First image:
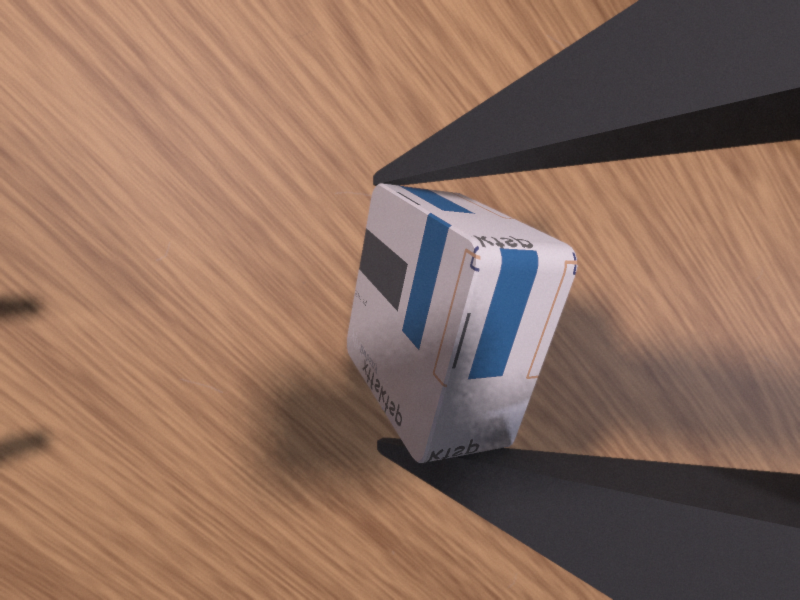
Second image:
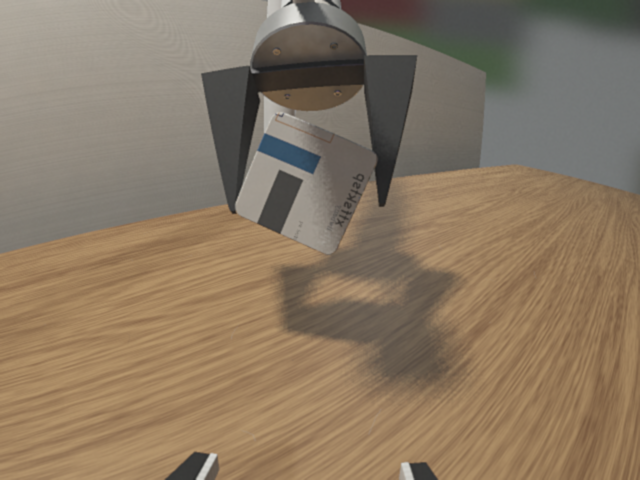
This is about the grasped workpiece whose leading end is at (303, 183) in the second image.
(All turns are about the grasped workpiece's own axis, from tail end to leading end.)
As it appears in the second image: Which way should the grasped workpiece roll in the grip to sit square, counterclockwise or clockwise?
Counterclockwise

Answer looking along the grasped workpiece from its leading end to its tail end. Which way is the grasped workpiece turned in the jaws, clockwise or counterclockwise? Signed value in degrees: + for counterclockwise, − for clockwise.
-27

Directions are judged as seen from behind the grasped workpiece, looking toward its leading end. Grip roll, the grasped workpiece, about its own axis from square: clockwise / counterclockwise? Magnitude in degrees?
Counterclockwise, 27°
